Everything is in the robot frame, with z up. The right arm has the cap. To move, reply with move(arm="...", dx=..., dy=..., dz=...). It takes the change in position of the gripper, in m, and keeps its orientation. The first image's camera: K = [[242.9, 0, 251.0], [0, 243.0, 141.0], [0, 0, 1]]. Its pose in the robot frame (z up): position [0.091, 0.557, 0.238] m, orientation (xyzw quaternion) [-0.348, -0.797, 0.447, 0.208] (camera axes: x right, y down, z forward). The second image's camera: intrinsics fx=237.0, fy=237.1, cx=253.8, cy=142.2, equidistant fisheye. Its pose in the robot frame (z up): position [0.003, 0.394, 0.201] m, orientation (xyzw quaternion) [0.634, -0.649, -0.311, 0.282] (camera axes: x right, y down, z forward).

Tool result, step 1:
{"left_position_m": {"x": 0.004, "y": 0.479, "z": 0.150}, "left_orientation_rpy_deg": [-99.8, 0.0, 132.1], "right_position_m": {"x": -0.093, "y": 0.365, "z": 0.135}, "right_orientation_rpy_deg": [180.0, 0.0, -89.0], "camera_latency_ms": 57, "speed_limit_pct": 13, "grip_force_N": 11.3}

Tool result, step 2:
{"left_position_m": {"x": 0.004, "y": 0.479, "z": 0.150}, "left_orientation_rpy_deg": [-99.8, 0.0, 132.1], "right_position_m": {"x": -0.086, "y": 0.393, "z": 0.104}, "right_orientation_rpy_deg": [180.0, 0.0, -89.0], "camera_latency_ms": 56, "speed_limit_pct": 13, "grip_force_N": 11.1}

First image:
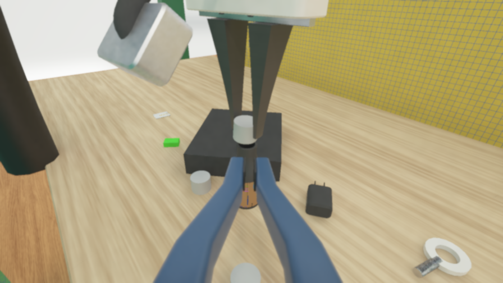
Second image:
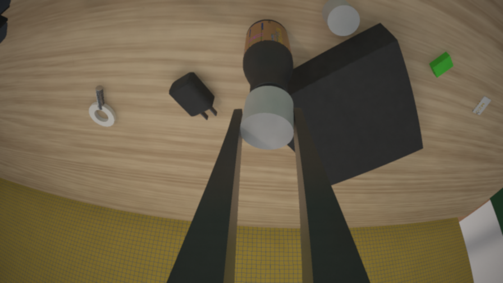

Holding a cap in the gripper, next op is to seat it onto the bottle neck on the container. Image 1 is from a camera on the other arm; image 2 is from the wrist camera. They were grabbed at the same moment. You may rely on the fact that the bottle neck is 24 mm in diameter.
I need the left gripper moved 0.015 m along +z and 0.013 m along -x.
move(arm="left", dx=-0.013, dy=0.000, dz=0.015)
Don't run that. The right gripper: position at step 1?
{"x": -0.093, "y": 0.365, "z": 0.135}
